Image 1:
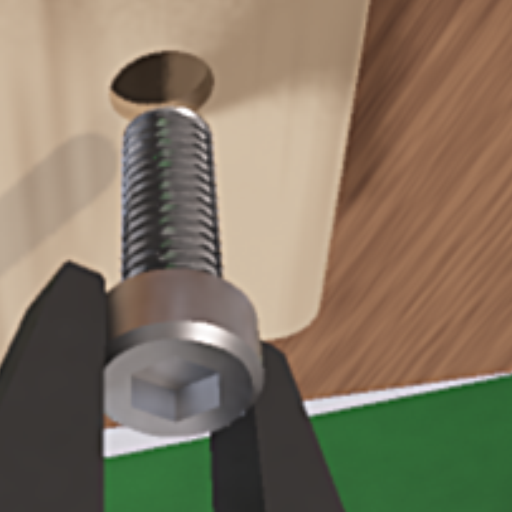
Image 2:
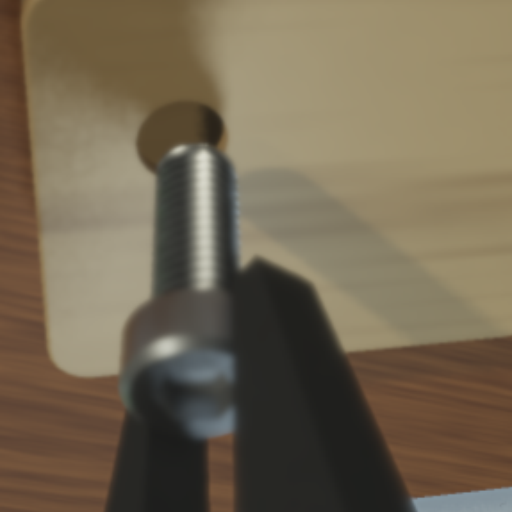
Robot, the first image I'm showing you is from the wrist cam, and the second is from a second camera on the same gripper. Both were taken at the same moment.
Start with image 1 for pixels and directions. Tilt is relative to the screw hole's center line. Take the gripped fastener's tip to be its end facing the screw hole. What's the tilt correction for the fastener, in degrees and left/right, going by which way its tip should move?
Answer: 7° left
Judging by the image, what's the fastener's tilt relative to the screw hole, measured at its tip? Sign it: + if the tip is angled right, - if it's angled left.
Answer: 7°
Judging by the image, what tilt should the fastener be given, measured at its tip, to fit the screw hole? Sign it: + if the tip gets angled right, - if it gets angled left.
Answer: -7°
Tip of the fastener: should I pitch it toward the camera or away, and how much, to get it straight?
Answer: Toward, 9°
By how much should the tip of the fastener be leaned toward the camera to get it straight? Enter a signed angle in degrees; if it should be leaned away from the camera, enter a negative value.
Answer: 9°
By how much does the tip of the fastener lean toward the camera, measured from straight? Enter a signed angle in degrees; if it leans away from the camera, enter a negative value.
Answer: -9°
